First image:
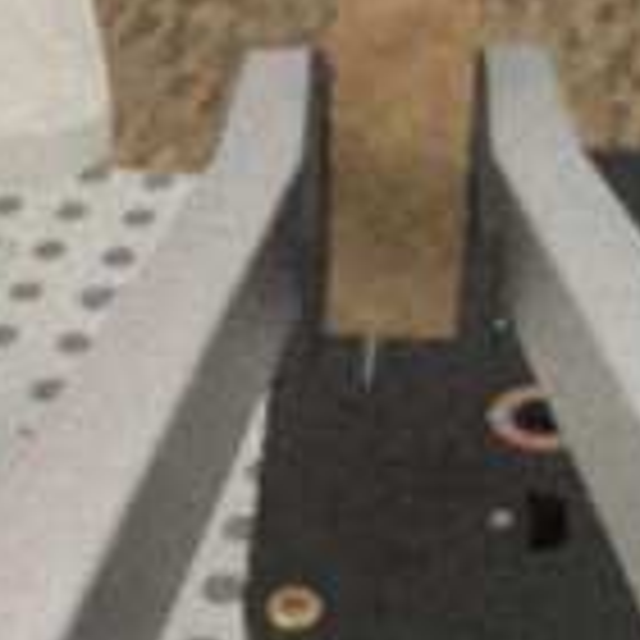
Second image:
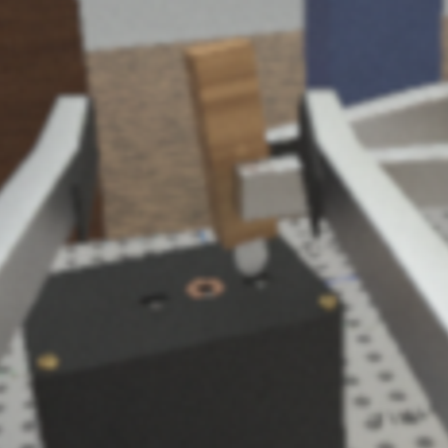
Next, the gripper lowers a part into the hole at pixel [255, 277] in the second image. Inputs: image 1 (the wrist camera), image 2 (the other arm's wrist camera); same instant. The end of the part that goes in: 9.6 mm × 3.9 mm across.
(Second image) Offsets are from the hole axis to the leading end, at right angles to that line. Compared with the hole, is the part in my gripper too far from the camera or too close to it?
It's too close to the camera.

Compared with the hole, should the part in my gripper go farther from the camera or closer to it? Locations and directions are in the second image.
It should go farther from the camera.

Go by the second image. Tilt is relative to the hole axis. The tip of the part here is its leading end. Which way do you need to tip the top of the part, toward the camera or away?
toward

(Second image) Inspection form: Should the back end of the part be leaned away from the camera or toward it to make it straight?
The back end should be leaned 1.6° toward the camera.

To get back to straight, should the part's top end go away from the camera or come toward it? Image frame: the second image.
Toward

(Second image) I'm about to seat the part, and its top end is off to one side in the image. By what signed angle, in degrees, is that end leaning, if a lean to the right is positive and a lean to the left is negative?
-5.2°

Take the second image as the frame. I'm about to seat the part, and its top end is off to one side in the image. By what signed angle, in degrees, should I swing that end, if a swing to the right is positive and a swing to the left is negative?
5.2°
